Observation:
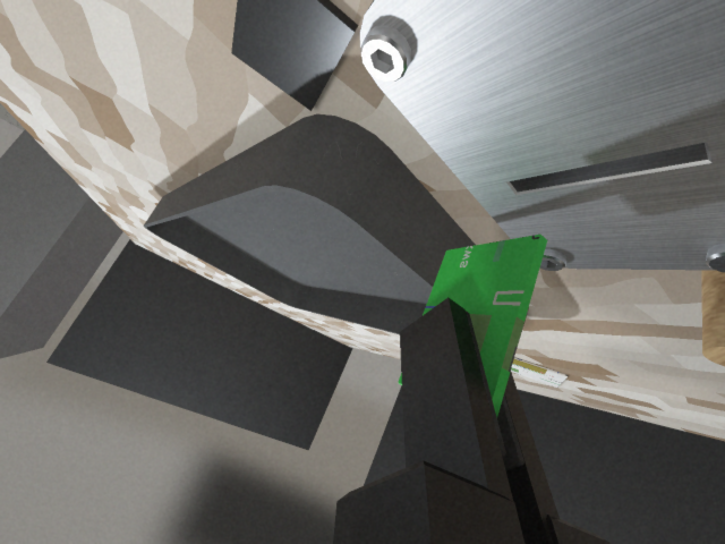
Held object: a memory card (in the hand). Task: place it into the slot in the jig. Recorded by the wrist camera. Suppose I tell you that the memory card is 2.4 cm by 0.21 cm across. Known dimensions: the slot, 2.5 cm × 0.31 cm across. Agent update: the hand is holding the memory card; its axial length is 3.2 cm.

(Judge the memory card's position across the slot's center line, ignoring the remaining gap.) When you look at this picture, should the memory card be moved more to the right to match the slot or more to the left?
right

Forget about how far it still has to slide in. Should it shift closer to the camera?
Yes

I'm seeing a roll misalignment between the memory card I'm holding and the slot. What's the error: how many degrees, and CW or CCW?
10° CCW

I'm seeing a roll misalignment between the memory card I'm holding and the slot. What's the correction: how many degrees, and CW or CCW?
10° CW

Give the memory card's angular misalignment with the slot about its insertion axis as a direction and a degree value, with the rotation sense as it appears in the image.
anticlockwise 10 deg
